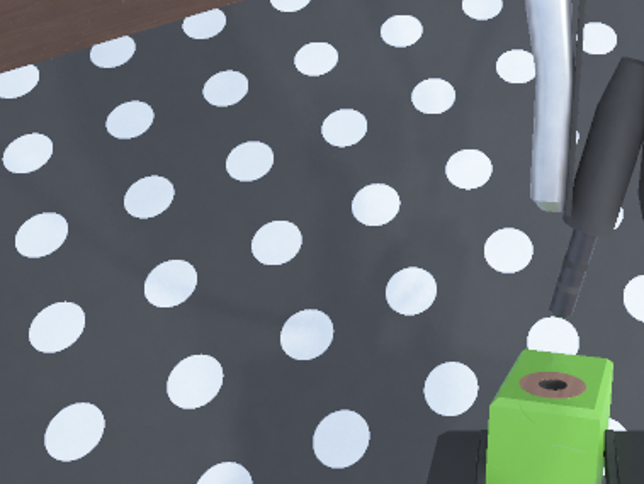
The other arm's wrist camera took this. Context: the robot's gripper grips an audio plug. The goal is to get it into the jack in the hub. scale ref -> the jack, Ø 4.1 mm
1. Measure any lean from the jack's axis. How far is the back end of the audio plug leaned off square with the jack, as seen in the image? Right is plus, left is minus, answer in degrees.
13°
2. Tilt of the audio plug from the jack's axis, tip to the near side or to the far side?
far side
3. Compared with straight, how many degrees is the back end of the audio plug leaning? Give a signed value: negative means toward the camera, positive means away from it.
-10°
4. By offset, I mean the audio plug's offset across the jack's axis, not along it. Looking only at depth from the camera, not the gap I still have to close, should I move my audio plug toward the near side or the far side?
Toward the near side.
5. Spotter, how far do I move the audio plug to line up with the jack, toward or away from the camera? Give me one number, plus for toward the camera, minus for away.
+2.2 mm
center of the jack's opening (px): [552, 384]
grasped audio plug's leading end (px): [559, 313]
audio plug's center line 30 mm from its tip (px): [622, 115]
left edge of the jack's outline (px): [538, 383]
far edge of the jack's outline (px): [553, 379]
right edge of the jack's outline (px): [567, 385]
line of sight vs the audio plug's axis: 64 degrees
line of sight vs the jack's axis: 68 degrees
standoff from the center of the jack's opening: 9.5 mm
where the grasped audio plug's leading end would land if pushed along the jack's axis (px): [555, 378]
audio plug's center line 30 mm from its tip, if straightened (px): [573, 102]
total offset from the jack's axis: 2.3 mm
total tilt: 16 degrees
